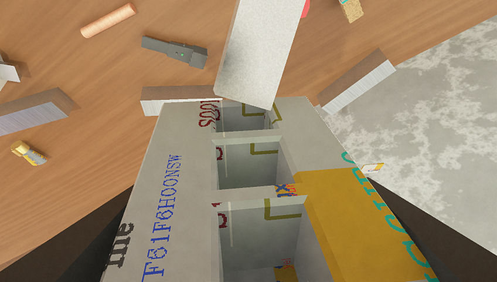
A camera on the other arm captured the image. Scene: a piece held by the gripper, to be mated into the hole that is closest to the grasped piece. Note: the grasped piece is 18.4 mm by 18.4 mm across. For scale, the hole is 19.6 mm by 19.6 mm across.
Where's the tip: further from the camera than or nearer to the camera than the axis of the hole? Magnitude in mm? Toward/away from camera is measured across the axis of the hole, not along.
Further, 0.4 mm
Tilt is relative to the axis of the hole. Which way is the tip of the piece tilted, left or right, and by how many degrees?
Left, 17 degrees
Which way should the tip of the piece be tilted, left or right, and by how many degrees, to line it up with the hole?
Right, 17 degrees
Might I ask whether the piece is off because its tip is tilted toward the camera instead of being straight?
Yes
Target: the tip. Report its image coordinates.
(239, 99)
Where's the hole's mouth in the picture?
(242, 114)
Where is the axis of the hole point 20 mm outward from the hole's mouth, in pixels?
(241, 58)
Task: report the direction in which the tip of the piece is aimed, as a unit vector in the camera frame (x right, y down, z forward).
[-0.29, 0.93, 0.22]
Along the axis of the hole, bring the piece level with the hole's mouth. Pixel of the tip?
(240, 114)
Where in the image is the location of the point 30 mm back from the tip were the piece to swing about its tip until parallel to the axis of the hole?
(237, 1)
